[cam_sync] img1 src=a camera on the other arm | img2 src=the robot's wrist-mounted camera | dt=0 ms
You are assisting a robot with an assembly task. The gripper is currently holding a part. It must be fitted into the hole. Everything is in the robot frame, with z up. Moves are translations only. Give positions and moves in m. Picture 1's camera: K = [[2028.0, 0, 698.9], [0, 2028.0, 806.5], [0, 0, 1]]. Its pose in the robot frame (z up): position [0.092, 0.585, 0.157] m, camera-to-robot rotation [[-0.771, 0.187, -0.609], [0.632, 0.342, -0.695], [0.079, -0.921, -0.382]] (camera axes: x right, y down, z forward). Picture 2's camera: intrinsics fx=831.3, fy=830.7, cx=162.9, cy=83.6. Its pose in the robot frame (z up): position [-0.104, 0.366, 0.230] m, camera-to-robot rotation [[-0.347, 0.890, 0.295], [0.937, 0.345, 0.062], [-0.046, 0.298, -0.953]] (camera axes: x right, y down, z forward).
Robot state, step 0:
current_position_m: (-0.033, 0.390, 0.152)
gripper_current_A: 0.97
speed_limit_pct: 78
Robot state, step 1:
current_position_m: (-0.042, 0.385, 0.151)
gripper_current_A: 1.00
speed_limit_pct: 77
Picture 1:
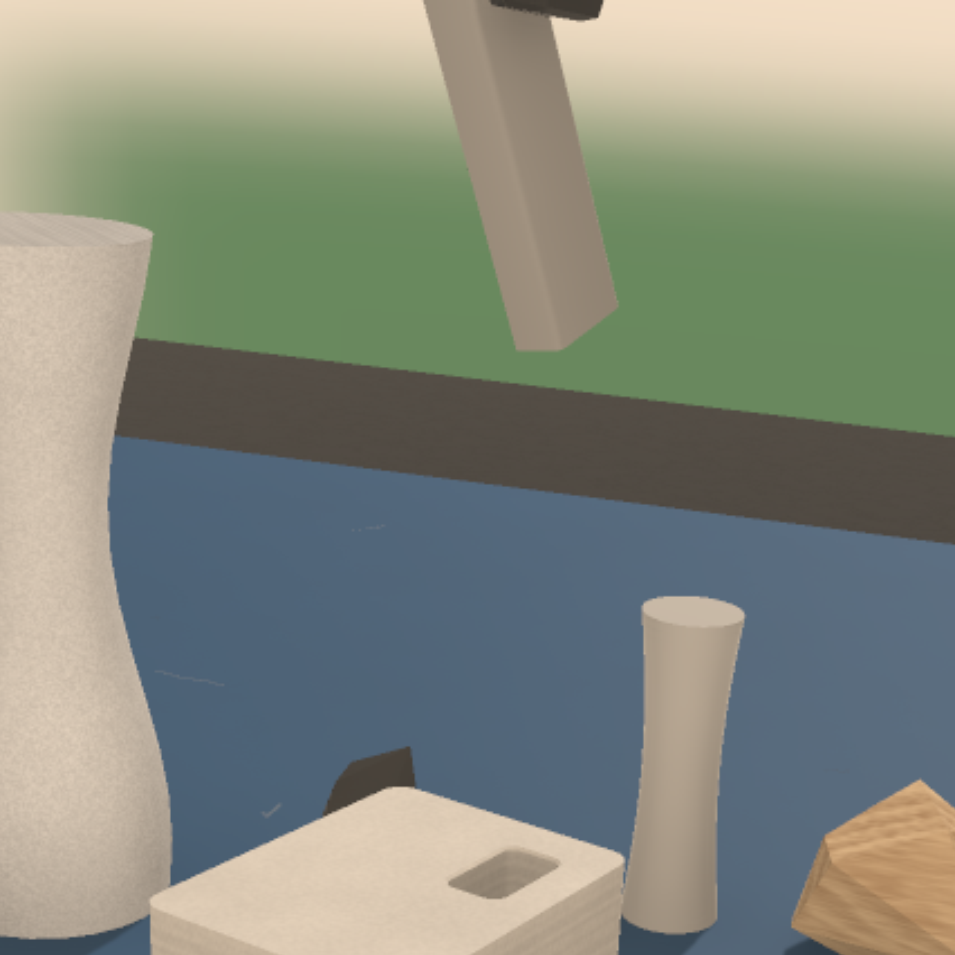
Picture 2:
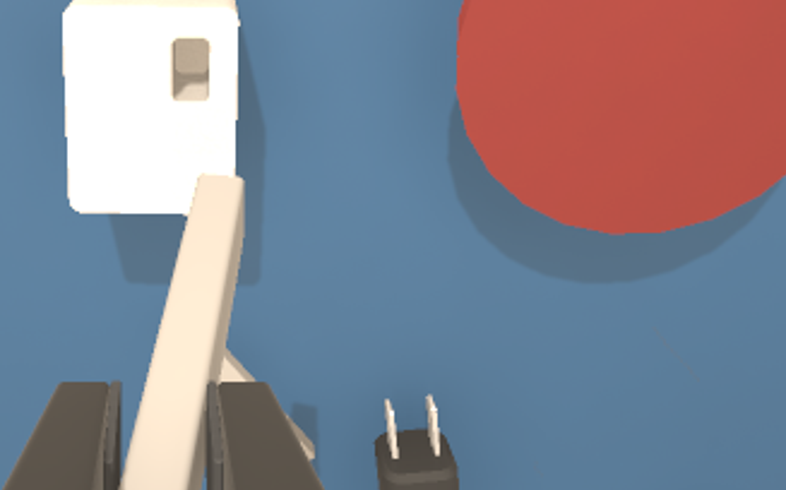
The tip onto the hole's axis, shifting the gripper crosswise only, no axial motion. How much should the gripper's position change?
(0.002, -0.005, 0.000)
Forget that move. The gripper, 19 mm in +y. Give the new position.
(-0.042, 0.404, 0.151)
